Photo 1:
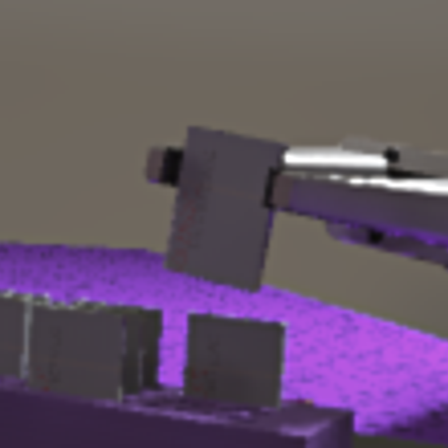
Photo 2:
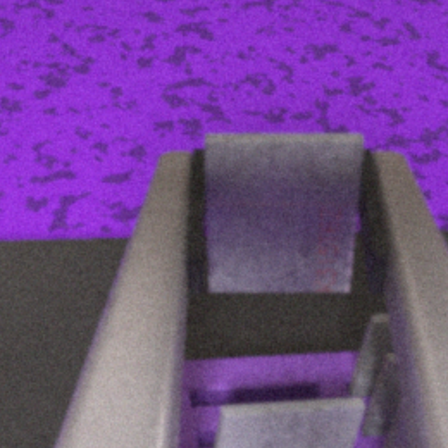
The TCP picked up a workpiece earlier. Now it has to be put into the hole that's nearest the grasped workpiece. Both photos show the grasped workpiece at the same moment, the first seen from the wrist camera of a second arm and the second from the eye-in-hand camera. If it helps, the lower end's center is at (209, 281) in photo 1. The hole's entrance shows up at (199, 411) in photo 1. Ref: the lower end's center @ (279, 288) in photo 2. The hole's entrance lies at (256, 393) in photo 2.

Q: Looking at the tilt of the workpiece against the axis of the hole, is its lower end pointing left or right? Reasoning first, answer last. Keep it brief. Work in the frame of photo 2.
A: Lower end at (279, 288)
30 mm back along its center line: (283, 147)
If it were straight, that would be at (308, 146)
The difference has a component of 24.3 px left
At about 6.55 px/mm, that's 24.3 / 6.55 = 3.7 mm
Its upper end leans asin(3.7 / 30) = 7° that way, so its lower end points right
So: Right
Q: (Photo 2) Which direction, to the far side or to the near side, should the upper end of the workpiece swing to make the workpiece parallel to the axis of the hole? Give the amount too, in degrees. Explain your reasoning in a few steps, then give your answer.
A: Lower end at (279, 288)
30 mm back along its center line: (283, 147)
If it were straight, that would be at (308, 146)
The difference has a component of 4.6 px to the near side
At about 3.7 px/mm, that's 4.6 / 3.7 = 1.2 mm
Its upper end leans asin(1.2 / 30) = 2° that way, so its lower end points to the far side
So: Far side, 2°
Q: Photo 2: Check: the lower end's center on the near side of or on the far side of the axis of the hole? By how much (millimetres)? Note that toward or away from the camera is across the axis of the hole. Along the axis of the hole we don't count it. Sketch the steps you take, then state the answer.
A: Photo 2: lower end at (279, 288), hole at (256, 393)
Photo 1: lower end at (209, 281), hole at (199, 411)
Let g be the gap along the axis, d the offset away from photo 2's camera, and s the offset to the right in photo 2
s ≈ 0.2 mm
In photo 2 it looks 18.2 mm out along the axis: 0.66 g + 0.75 d = 18.2
In photo 1 it looks 28.0 mm out along the axis: 0.98 g - 0.14 d + 0.13 s = 28.0
Solving: g = 28.4 mm, d = -0.8 mm
So: Near side, 0.8 mm
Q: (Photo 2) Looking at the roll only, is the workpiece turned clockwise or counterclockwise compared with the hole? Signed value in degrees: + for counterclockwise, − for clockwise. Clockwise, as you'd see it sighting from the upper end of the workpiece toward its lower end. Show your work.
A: Across its lower end, its midline runs from (209, 288) to (348, 288)
Matched to the hole, that would run from (210, 297) to (346, 279)
So it's rolled about 11° clockwise
So: -11
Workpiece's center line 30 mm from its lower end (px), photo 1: (235, 143)
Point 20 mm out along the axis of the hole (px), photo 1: (205, 320)
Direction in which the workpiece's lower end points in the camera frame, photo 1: [-0.18, 0.97, 0.17]
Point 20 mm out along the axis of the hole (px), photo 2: (271, 320)
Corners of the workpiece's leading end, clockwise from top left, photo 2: (209, 283), (348, 283), (349, 292), (209, 292)
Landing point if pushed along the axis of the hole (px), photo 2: (256, 396)
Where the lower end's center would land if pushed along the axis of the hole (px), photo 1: (200, 411)
